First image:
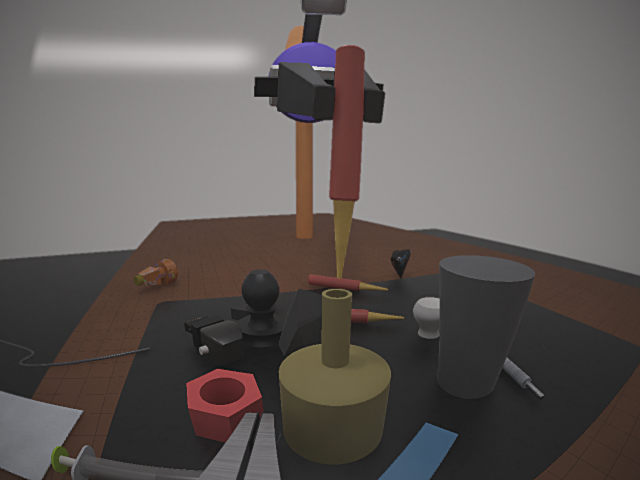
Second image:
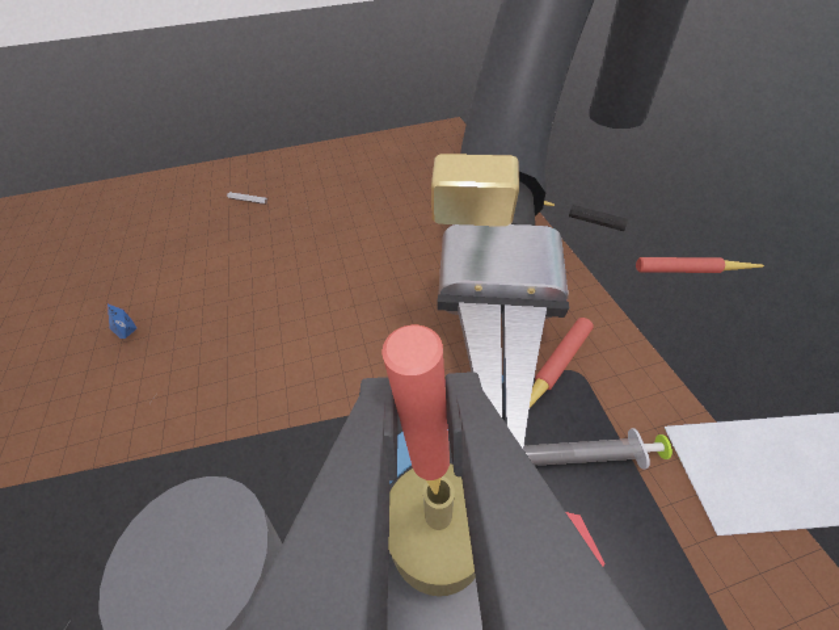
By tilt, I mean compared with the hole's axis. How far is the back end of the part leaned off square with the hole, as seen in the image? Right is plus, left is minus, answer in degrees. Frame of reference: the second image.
-3°
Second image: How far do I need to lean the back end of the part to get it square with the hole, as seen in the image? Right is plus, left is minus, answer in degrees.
3°
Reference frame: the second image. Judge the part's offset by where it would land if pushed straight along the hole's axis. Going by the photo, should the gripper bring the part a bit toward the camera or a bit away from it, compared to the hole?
A bit away from the camera, 2.0 mm.
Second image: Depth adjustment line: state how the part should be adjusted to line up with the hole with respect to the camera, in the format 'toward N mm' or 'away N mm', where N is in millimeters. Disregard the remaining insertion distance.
away 2.0 mm
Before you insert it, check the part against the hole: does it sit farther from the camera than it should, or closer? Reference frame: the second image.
Closer
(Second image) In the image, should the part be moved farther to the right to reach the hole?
Yes
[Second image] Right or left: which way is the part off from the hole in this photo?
It's off to the left.
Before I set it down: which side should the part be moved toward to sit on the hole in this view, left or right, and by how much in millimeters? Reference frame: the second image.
Right, 1.2 millimeters
